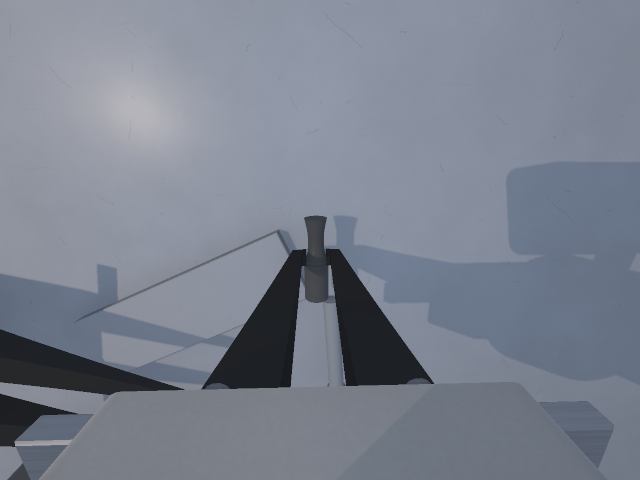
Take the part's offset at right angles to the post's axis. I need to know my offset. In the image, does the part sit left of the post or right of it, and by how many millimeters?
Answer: Left of it, 8 mm
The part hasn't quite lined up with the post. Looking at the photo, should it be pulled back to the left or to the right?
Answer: It should be pulled back to the right.
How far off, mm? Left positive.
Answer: 8 mm
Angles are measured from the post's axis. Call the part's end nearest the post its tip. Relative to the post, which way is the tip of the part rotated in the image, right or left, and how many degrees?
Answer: Left, 3 degrees
